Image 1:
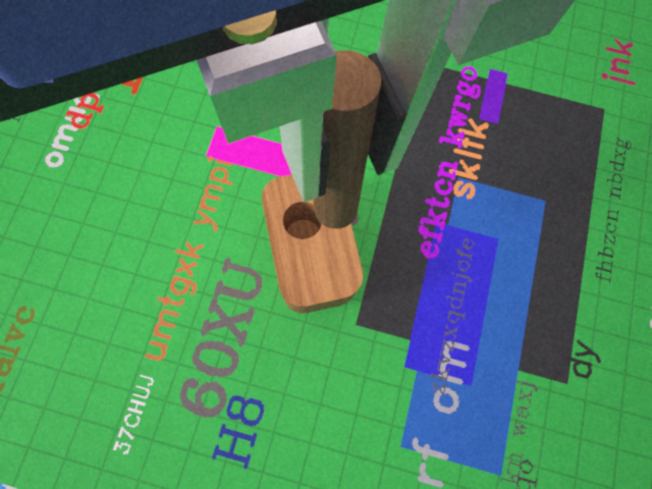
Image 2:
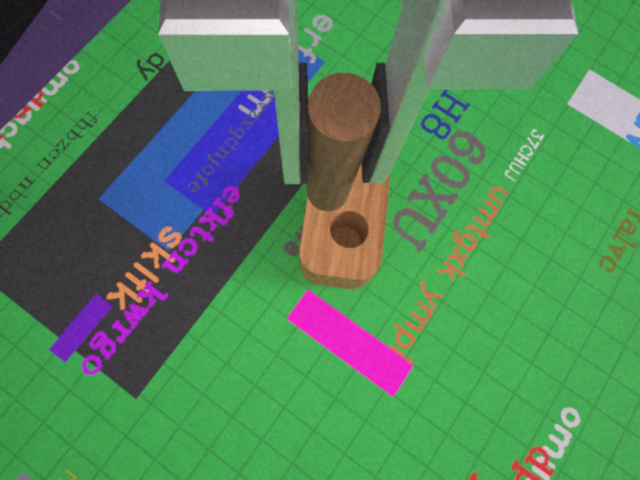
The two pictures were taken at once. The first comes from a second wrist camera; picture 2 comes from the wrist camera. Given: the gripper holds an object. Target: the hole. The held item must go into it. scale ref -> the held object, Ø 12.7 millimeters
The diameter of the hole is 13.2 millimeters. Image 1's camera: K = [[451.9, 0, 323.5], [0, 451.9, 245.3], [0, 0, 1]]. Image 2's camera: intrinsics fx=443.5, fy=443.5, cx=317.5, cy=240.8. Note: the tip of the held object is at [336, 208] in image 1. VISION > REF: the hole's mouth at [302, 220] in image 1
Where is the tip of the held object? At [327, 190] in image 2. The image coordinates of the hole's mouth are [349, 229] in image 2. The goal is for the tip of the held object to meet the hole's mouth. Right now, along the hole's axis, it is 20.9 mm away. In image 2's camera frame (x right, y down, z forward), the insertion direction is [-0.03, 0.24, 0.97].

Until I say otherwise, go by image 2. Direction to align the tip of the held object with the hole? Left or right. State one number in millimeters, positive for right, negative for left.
9.7

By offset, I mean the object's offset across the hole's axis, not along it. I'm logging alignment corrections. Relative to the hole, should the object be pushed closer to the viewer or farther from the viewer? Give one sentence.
It should be pushed closer to the viewer.

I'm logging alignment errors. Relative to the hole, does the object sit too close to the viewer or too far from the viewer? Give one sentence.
It sits too far from the viewer.

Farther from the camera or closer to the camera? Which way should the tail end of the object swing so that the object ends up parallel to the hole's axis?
Farther

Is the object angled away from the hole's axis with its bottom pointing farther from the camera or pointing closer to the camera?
Farther
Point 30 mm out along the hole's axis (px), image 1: [300, 187]
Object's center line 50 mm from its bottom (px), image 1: [343, 100]
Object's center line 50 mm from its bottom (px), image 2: [341, 120]
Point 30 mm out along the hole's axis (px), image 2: [360, 200]
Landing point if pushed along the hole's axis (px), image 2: [324, 211]
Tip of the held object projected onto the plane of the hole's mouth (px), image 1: [332, 228]

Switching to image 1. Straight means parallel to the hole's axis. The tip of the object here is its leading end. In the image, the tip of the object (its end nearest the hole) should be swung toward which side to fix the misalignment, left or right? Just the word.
left
